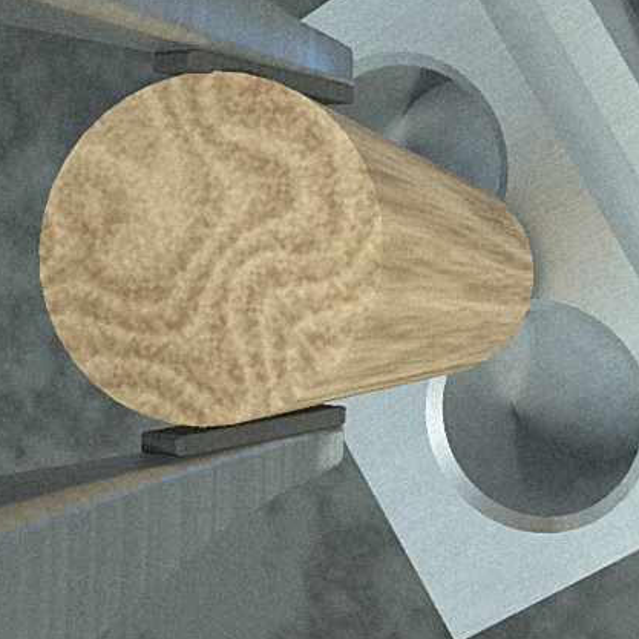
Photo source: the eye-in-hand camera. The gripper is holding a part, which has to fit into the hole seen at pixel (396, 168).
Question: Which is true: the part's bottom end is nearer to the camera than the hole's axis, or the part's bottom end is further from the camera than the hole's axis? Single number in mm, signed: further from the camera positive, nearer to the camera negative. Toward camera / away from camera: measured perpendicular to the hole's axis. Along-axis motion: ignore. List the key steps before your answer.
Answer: Leading end at (435, 275), hole at (396, 168)
Gap along the axis ≈ 5.1 mm
Pushed straight in, it lands at (447, 271)
Its miss has a component of 33.8 px nearer to the camera
Scale that way ≈ 5.86 px/mm
Offset = 33.8 / 5.86 = 5.8 mm
Answer: -5.8
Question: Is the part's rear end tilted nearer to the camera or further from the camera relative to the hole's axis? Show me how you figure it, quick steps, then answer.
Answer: Leading end at (435, 275)
50 mm back along its center line: (321, 260)
If it were straight, that would be at (265, 324)
The difference has a component of 60.8 px nearer to the camera
At about 8.19 px/mm, that's 60.8 / 8.19 = 7.4 mm
Its rear end leans asin(7.4 / 50) = 9° that way, so its leading end points further from the camera
Answer: nearer
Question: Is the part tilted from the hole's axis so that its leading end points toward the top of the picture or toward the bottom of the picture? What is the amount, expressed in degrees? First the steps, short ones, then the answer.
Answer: Leading end at (435, 275)
50 mm back along its center line: (321, 260)
If it were straight, that would be at (265, 324)
The difference has a component of 54.5 px toward the top of the picture
At about 9.0 px/mm, that's 54.5 / 9.0 = 6.1 mm
Its rear end leans asin(6.1 / 50) = 7° that way, so its leading end points toward the bottom of the picture
Answer: 7 degrees down
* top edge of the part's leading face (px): (422, 178)
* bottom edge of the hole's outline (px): (413, 271)
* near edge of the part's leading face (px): (532, 262)
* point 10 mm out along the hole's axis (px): (369, 169)
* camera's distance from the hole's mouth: 18.3 cm
